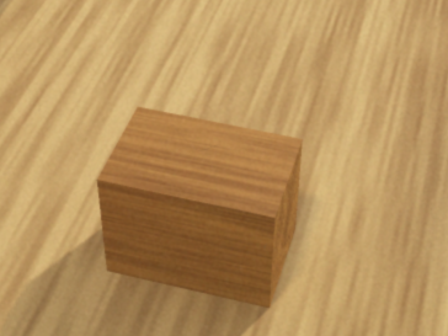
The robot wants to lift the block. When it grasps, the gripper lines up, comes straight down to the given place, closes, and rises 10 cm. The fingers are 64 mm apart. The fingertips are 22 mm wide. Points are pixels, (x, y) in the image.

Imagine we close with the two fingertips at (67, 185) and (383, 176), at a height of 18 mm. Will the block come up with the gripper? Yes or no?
Yes
